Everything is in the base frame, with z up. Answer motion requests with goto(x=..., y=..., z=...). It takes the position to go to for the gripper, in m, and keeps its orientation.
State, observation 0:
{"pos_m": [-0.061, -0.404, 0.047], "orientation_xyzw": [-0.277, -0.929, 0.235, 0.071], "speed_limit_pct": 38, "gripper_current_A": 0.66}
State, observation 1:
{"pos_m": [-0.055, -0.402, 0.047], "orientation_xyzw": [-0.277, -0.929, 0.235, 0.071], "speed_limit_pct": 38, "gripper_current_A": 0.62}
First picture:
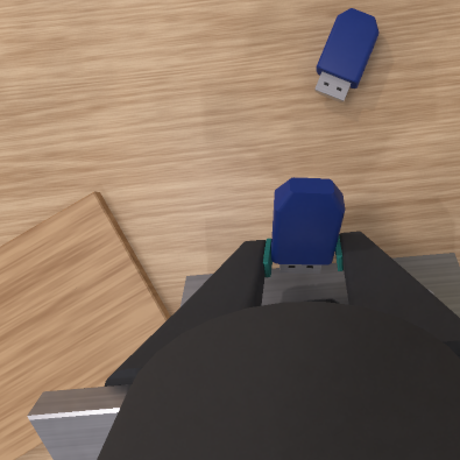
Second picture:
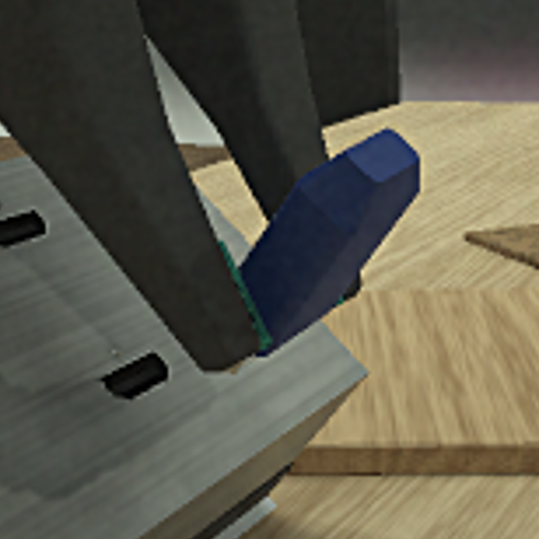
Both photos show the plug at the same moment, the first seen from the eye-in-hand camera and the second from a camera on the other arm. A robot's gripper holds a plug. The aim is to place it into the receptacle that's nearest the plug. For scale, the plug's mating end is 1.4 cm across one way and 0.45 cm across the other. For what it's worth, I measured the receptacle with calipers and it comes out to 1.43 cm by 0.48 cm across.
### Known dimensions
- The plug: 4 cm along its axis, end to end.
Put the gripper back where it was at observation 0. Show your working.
Now at [-0.055, -0.402, 0.047]
Move by [-0.006, -0.002, 0.000]
x: -0.055 - 0.006 = -0.061
y: -0.402 - 0.002 = -0.404
z: 0.047 + 0.000 = 0.047
Answer: goto(x=-0.061, y=-0.404, z=0.047)
